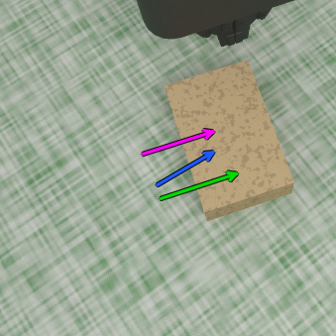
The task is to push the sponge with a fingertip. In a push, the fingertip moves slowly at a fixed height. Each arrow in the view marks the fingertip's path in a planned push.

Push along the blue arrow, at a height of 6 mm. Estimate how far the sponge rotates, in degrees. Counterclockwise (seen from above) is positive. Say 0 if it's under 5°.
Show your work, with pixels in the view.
The push goes from (157, 185) to (212, 152).
In the view, it goes mostly right.
The center of mass is at (227, 139).
The push's line passes through the center of mass.
Pushing right, through the center of mass, slides it with almost no turn.
Answer: 0
